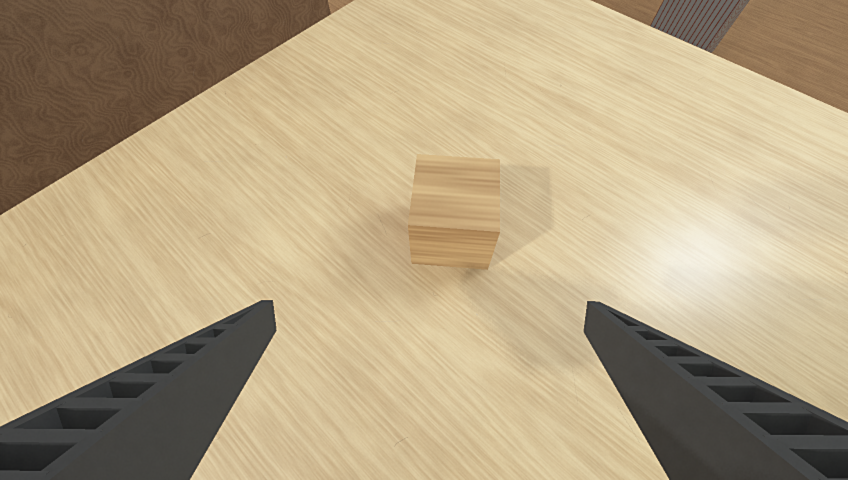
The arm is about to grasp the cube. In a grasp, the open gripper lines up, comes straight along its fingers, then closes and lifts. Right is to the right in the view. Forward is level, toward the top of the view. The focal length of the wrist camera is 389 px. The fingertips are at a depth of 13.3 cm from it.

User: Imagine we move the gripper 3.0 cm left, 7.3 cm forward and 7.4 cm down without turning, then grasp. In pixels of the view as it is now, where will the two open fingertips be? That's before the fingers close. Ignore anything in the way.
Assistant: [290, 235] and [467, 235]

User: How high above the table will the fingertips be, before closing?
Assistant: 1.2 cm

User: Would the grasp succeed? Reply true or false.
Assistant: false
